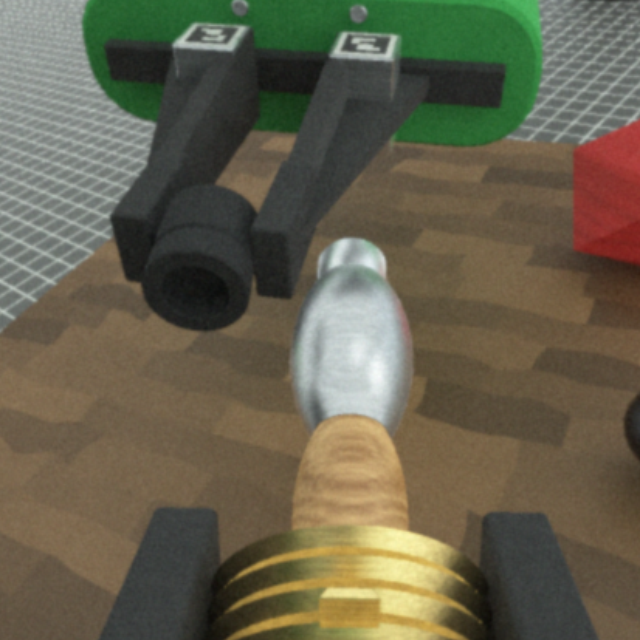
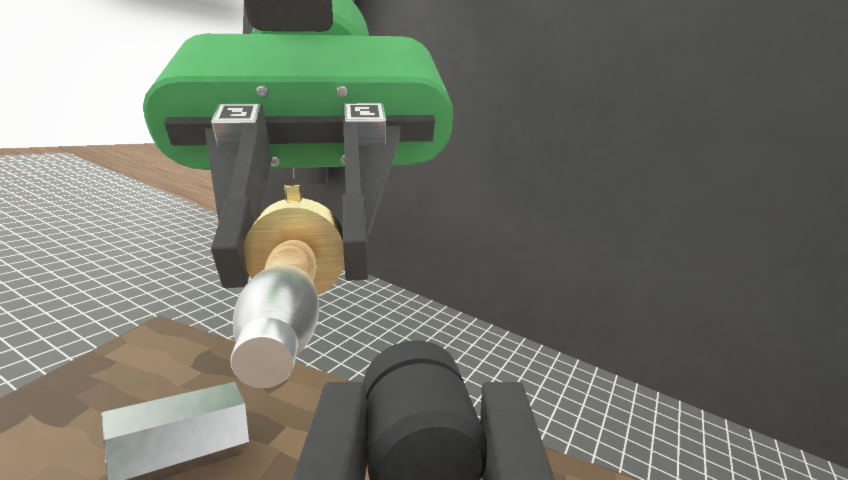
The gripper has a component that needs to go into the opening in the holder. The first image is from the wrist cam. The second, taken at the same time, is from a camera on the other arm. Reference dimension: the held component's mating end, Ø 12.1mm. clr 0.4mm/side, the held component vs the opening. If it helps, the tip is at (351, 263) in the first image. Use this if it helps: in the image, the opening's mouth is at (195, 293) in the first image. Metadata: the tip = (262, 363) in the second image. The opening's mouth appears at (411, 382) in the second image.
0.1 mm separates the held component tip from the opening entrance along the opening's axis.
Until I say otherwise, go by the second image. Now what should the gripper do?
Move the component 29.8 mm right and 5.4 mm away from the camera. Then slide it straight in.
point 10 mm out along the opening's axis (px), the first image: (185, 330)
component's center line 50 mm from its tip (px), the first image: (350, 506)
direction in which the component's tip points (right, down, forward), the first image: [0.02, -0.65, 0.76]
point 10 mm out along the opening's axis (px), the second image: (405, 356)
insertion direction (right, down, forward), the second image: [0.16, 0.31, -0.94]
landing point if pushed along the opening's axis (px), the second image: (262, 363)
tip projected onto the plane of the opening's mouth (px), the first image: (351, 263)

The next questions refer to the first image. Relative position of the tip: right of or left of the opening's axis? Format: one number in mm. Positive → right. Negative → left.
27.6

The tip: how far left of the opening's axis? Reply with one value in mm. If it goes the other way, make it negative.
-27.6
